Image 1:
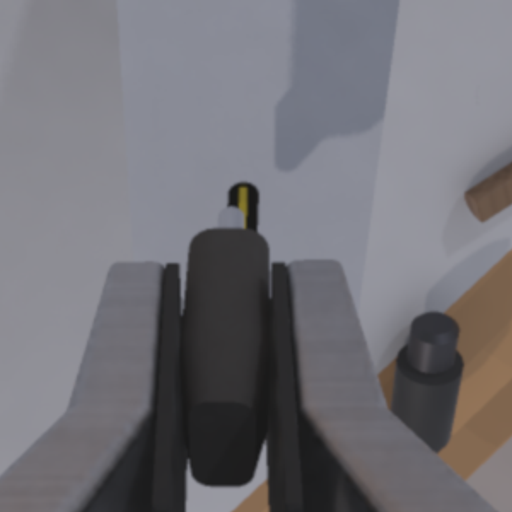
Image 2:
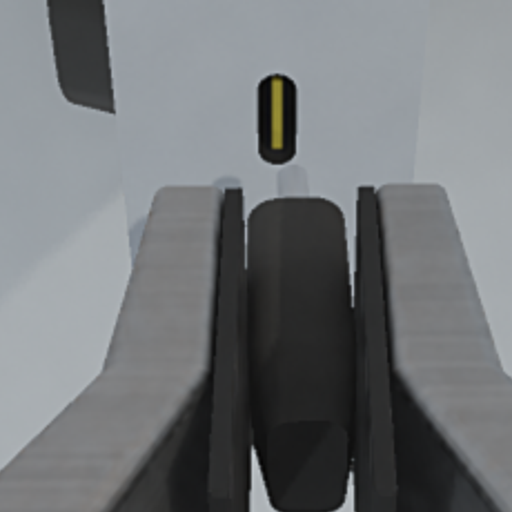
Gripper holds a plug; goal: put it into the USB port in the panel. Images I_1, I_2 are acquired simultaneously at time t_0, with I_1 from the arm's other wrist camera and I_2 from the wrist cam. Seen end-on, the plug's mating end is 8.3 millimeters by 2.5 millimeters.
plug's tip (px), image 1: (231, 241)
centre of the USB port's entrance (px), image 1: (242, 218)
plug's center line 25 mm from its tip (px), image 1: (223, 423)
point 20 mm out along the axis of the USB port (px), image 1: (246, 347)
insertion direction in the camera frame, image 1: [0.01, -0.71, 0.70]
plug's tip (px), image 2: (292, 203)
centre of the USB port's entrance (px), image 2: (277, 120)
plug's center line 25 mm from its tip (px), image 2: (305, 441)
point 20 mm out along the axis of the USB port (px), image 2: (275, 281)
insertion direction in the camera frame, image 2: [0.01, -0.71, 0.70]
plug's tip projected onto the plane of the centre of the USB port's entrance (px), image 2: (292, 147)
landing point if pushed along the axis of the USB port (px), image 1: (230, 196)

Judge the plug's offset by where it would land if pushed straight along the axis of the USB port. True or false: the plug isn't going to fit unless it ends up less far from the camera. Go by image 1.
False

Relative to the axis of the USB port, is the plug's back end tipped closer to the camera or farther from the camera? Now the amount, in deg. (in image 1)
closer, 1 degree

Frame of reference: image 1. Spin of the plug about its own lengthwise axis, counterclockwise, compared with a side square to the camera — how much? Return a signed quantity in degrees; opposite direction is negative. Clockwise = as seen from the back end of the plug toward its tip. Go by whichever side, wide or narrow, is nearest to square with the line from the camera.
2

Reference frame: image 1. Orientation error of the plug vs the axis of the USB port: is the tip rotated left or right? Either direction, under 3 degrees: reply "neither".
neither

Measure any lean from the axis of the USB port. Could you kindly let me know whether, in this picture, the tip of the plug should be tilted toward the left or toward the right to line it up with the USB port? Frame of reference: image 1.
The tip should be tilted toward the left.
